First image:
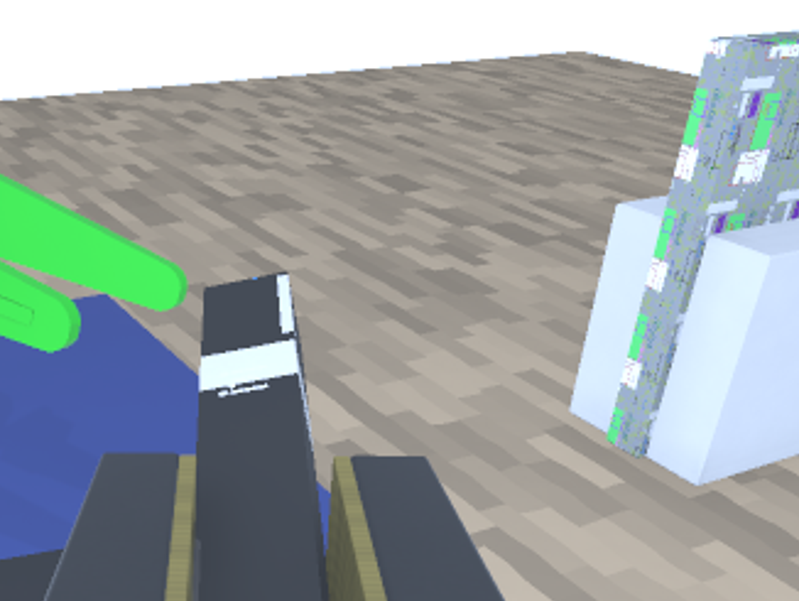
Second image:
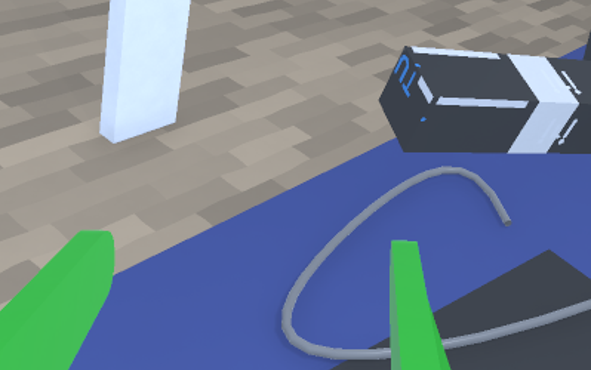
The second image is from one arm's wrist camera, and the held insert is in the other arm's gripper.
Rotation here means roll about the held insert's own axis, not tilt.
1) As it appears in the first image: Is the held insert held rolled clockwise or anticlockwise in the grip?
anticlockwise
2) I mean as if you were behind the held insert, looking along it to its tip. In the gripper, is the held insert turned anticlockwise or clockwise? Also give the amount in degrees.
13° anticlockwise
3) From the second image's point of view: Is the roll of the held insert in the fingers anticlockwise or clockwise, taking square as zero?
clockwise
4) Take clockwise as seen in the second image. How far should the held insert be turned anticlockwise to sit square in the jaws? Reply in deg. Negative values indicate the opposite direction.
+13
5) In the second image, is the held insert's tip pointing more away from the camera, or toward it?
toward
